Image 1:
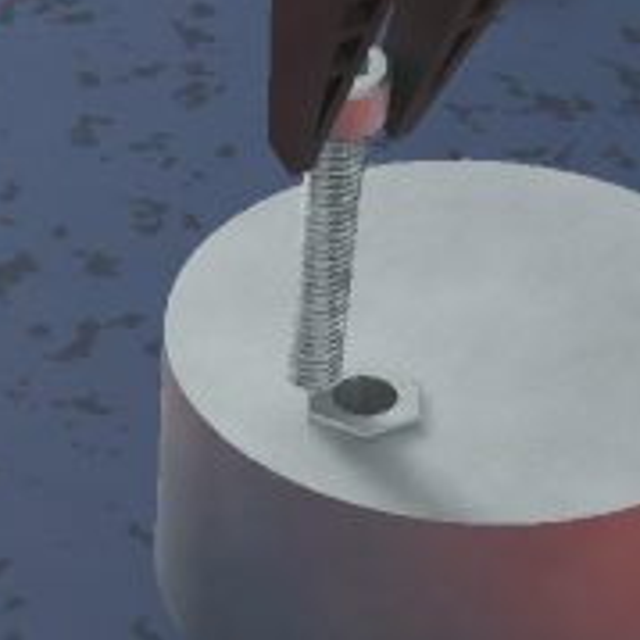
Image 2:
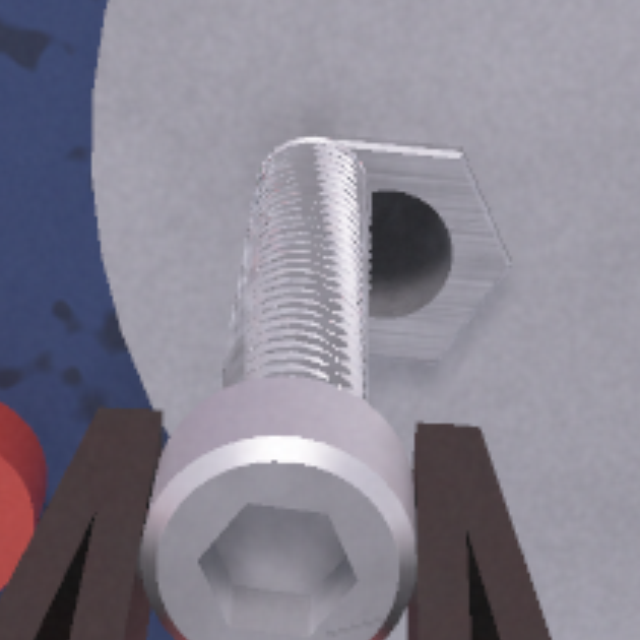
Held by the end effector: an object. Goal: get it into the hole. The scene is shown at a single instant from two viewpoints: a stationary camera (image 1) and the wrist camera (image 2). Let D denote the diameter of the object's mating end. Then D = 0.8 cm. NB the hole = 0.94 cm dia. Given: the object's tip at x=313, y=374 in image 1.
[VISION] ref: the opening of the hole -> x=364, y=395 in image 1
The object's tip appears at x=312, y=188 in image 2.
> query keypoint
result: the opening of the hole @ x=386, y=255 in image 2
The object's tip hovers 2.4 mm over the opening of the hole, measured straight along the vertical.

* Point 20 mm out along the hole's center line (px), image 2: x=404, y=337
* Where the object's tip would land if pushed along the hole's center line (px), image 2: x=312, y=180

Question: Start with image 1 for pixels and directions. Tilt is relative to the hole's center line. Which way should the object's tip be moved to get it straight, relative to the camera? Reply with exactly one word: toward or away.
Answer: toward

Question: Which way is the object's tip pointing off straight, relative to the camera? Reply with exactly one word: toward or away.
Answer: away
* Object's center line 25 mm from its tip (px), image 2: x=300, y=323
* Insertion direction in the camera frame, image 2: [-0.06, -0.25, 0.97]
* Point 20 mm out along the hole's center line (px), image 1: x=375, y=279

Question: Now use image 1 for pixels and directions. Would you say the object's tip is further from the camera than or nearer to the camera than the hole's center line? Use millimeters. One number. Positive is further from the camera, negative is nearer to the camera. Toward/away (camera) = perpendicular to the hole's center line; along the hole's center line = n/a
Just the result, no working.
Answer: +1.0

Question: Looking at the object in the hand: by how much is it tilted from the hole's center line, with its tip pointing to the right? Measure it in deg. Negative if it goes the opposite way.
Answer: -1

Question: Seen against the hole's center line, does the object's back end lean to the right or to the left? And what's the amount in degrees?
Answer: Right, 1 deg
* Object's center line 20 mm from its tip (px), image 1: x=324, y=267
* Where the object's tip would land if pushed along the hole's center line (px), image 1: x=312, y=388

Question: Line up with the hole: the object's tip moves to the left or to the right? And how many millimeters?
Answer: Right, 7.5 mm

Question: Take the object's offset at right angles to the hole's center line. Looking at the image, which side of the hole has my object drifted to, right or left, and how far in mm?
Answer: Left, 7.5 mm
